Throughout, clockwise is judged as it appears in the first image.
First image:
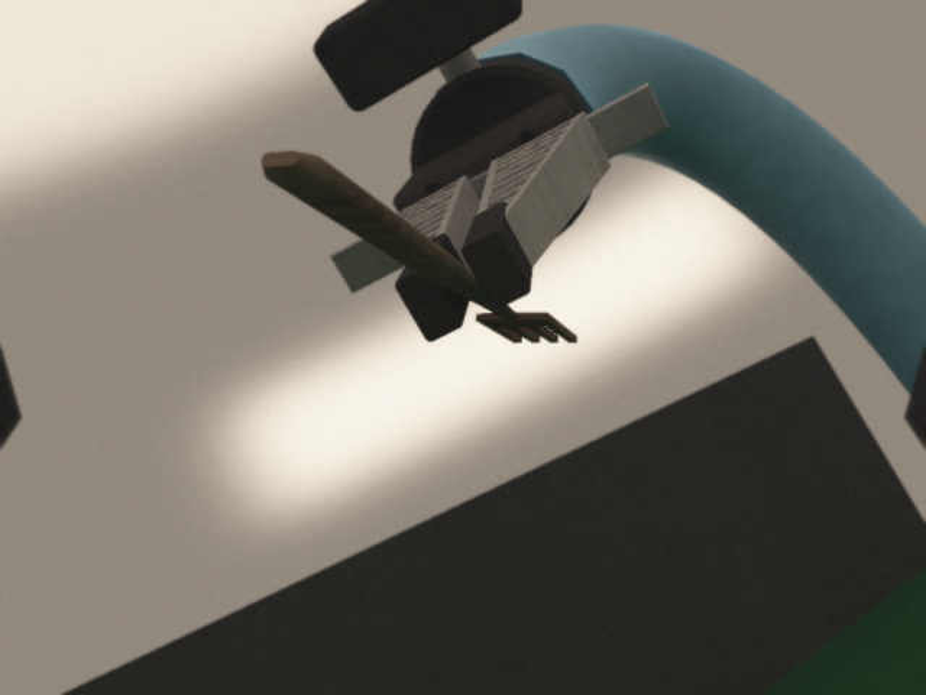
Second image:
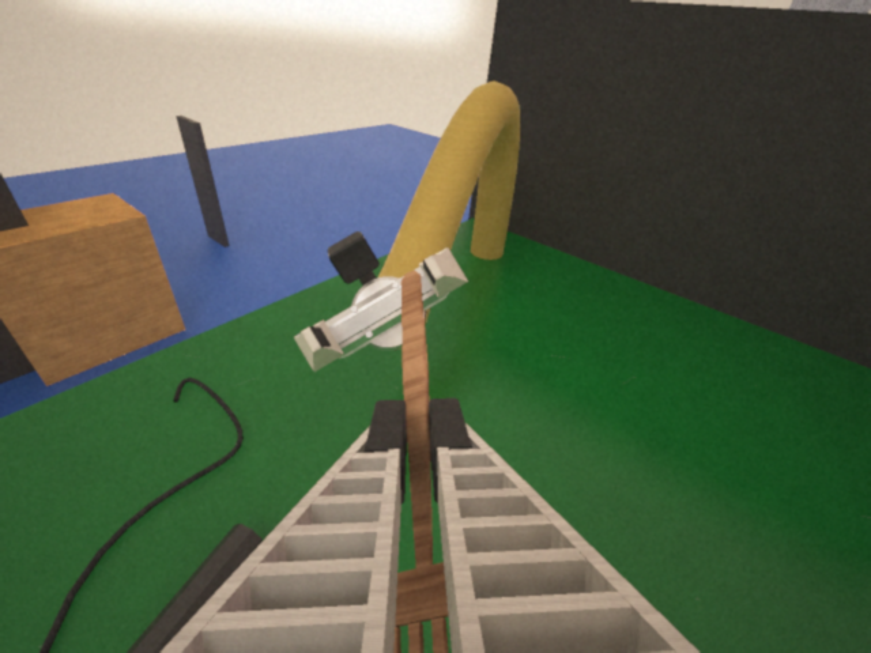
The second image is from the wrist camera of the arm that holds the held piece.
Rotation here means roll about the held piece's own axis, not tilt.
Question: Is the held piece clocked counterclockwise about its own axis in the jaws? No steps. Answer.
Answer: No
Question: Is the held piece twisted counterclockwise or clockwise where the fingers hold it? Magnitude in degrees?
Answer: Clockwise, 25°
